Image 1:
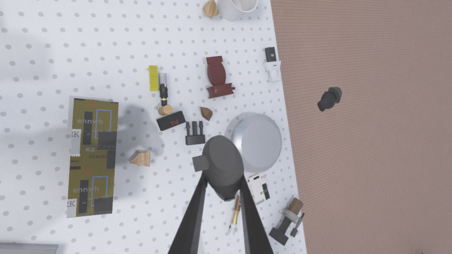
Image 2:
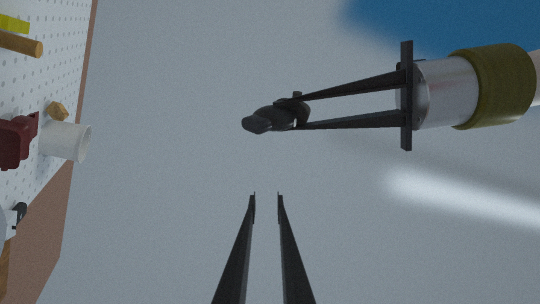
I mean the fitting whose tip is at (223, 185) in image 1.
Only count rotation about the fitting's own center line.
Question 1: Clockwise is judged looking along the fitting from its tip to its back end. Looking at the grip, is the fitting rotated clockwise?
Yes
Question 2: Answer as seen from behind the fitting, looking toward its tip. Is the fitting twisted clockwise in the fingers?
No
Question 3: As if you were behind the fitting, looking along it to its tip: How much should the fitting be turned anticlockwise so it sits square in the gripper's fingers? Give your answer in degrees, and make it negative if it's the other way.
-14
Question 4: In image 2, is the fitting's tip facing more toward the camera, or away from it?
Toward
